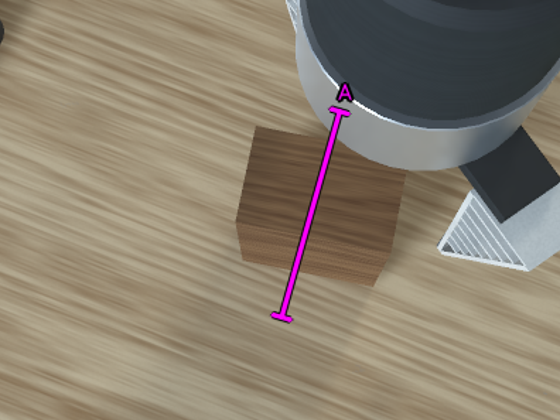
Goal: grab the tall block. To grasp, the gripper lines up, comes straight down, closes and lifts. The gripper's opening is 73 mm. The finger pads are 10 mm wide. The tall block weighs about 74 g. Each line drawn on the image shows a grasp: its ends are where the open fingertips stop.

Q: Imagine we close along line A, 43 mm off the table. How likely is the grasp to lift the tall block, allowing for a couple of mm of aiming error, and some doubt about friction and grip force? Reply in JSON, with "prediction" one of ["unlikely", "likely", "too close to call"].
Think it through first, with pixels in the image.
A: Open fingertips: [281, 317] and [339, 111]
Way in: clear.
The fingers overlap it by 39 mm from their tips.
Width at the pads: 31 mm
Once gripped, the pads press on it head-on.
Weight: about 74 g
Center of mass: [319, 212], 3 mm horizontally from the middle of where it's gripped
The pads can hold that.
Answer: {"prediction": "likely"}
